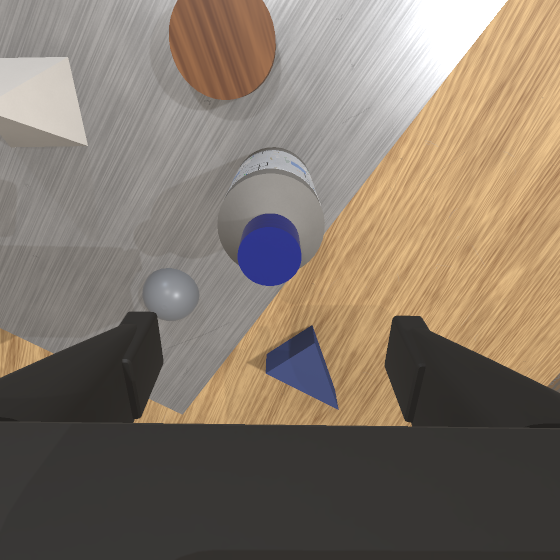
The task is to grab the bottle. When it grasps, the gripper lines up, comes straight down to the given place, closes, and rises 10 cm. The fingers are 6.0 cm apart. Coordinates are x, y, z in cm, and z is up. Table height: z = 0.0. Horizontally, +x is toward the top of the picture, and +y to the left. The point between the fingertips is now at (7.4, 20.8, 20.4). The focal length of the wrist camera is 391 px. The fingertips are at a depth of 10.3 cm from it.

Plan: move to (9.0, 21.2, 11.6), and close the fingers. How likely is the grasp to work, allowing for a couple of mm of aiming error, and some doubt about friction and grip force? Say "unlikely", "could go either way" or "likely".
unlikely

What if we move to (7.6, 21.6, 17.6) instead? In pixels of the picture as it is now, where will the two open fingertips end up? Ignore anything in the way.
(158, 285) and (343, 288)

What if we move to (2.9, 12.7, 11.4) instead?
(374, 309) and (488, 311)
